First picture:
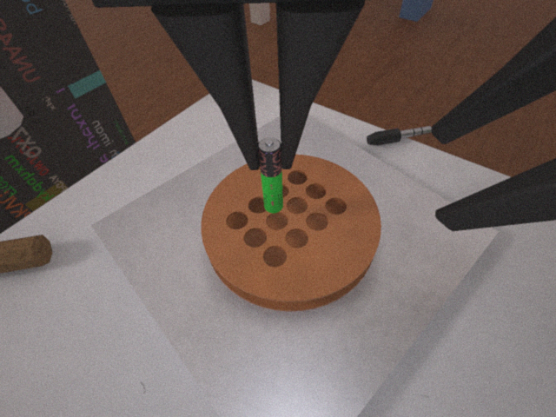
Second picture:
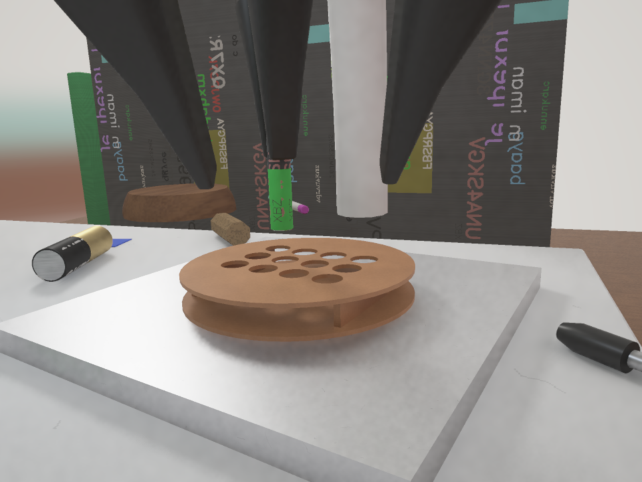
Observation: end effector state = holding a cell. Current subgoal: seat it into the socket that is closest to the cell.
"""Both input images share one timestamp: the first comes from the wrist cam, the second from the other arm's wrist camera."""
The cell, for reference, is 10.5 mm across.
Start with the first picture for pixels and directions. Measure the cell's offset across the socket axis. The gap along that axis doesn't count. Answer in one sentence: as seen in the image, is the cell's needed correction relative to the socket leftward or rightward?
Its needed correction is rightward.
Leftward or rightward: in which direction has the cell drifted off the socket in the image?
Leftward
